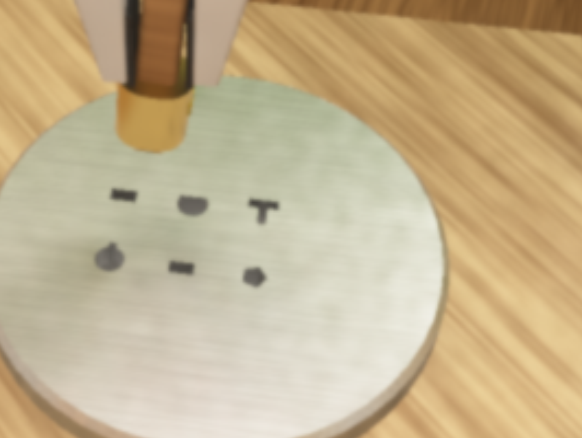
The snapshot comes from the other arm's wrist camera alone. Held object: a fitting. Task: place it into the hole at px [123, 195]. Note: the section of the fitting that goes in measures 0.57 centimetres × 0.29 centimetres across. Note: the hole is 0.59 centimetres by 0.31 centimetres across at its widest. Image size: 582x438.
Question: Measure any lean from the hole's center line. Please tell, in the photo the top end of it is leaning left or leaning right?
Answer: right
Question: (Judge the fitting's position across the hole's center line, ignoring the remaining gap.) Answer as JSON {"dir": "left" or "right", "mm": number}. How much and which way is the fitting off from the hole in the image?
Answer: {"dir": "right", "mm": 5.8}
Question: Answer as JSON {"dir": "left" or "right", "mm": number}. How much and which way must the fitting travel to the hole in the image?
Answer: {"dir": "left", "mm": 5.8}
